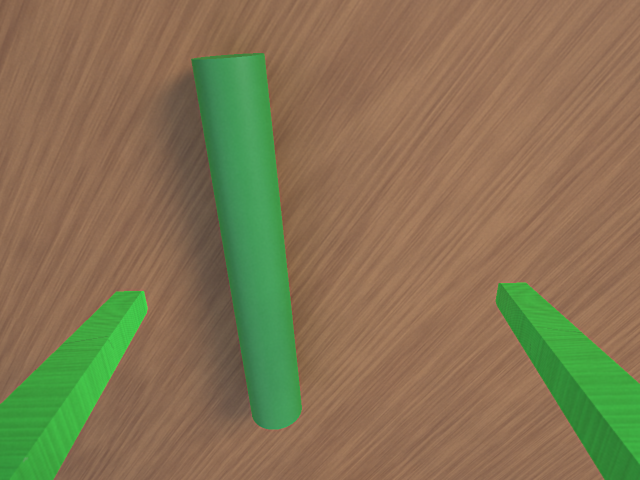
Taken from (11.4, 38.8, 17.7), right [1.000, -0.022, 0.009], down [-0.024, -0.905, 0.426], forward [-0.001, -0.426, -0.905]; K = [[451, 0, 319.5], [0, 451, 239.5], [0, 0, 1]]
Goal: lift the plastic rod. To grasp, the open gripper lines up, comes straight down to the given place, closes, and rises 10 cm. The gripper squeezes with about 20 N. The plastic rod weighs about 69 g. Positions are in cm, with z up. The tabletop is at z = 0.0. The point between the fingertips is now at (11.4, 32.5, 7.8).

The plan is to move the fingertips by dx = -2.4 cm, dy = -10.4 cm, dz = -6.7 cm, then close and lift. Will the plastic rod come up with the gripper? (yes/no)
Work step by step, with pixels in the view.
Open fingertips: (183, 404) and (368, 400)
Their height above the table: 1.1 cm
Way in: clear.
The fingers overlap it by 1.4 cm from their tips.
Width at the pads: 2.4 cm
Once gripped, the pads press on it head-on.
Weight: about 69 g
Center of mass: (257, 265), 7.9 cm horizontally from the middle of where it's gripped
The pads can hold that.
Answer: yes

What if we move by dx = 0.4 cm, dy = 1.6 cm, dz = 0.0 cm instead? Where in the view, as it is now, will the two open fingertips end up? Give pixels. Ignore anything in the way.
(150, 242) and (524, 234)

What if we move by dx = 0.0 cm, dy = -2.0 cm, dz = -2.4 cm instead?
(182, 309) and (460, 303)
